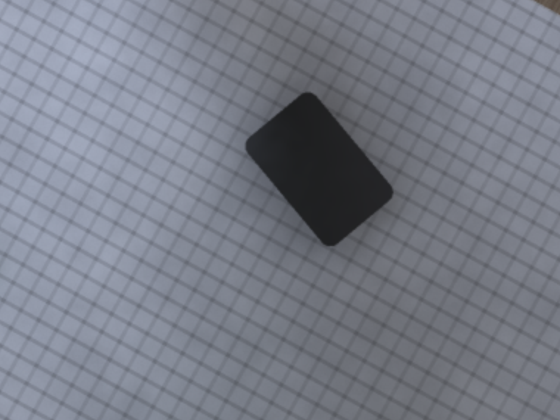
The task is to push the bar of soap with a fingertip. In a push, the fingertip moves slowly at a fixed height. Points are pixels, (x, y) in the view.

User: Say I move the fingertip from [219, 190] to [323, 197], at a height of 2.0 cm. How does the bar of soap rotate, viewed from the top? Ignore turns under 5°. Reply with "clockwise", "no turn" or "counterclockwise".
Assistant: counterclockwise
